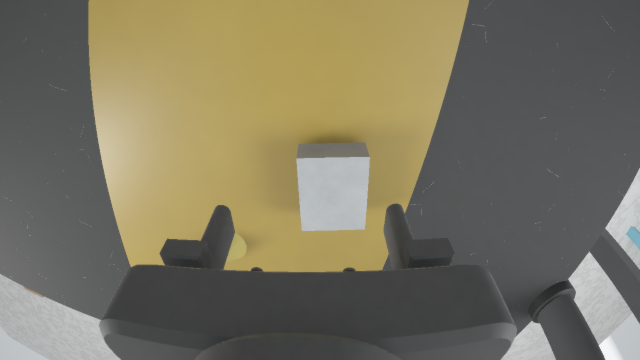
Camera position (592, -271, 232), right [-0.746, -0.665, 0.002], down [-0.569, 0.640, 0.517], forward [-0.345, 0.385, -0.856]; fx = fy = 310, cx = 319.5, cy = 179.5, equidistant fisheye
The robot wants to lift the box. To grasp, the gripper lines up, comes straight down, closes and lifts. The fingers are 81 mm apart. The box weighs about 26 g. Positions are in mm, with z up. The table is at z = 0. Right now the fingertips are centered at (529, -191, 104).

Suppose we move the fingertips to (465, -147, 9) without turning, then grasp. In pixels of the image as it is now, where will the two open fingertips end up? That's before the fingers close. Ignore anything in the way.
(288, 219) and (376, 218)

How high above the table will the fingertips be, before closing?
9 mm

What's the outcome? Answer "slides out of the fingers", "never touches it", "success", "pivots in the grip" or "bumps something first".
success

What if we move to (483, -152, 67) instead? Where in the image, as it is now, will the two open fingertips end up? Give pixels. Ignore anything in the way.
(268, 251) and (377, 250)

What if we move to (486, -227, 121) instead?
(338, 245) and (486, 237)

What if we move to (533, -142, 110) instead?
(187, 266) and (317, 270)

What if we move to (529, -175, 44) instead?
(240, 180) and (352, 179)
